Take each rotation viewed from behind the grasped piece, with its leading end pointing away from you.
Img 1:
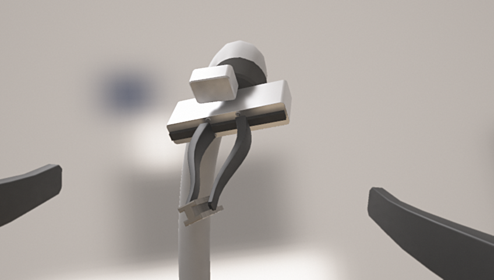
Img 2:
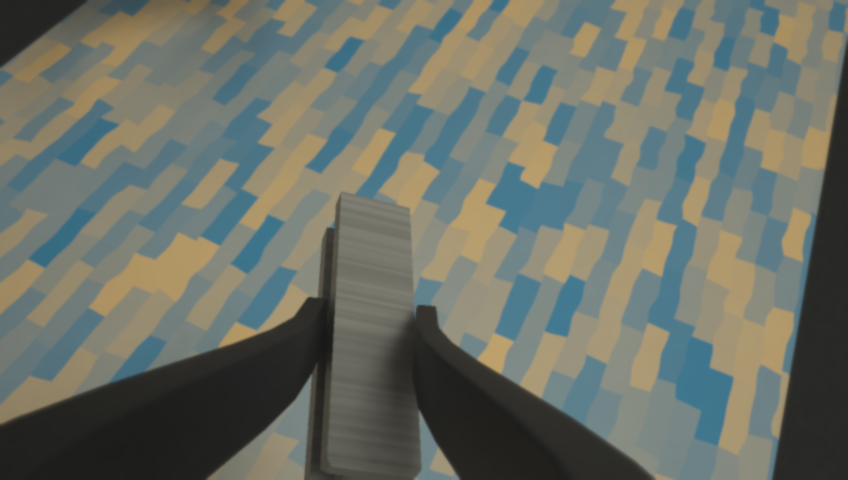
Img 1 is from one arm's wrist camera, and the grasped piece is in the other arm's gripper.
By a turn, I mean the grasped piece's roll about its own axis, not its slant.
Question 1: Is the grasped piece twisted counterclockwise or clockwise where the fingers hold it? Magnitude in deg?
17 degrees clockwise

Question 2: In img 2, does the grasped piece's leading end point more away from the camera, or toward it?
Away

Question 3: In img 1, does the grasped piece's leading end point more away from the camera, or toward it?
Toward

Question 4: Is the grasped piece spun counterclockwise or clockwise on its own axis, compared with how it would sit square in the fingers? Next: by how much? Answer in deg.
17 degrees clockwise
